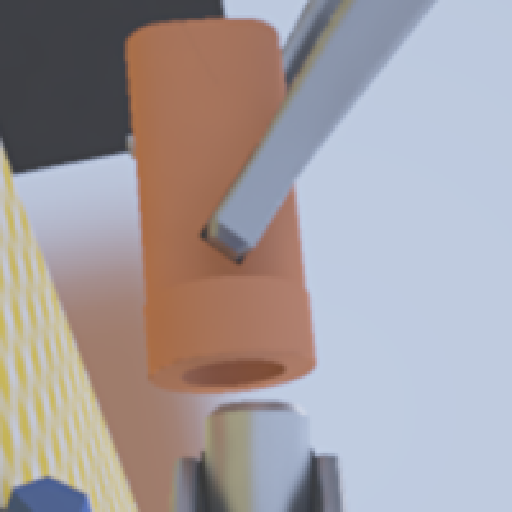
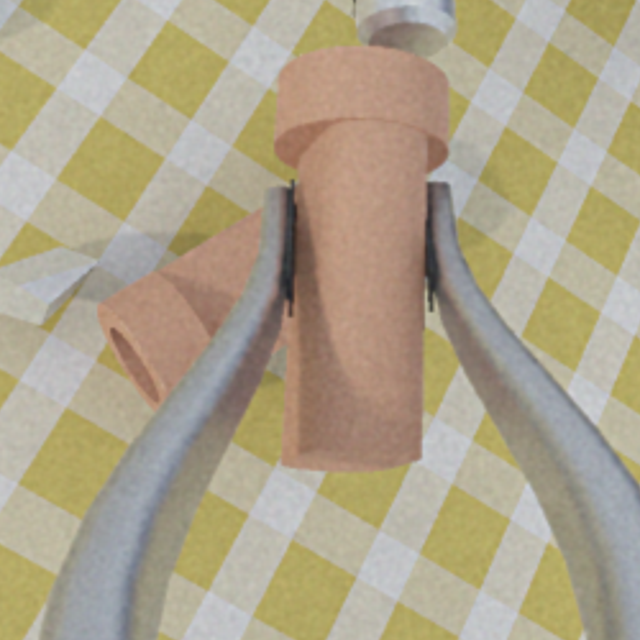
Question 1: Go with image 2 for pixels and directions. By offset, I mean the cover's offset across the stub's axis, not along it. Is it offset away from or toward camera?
Away
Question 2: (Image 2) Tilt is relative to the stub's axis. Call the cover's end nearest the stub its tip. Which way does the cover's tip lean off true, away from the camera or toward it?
Toward
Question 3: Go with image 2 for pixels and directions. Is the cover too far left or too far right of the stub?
left
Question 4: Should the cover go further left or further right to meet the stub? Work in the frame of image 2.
right
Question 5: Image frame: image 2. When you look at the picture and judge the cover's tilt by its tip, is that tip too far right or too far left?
The tip is too far right.
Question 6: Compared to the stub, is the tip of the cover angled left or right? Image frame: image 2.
Right.
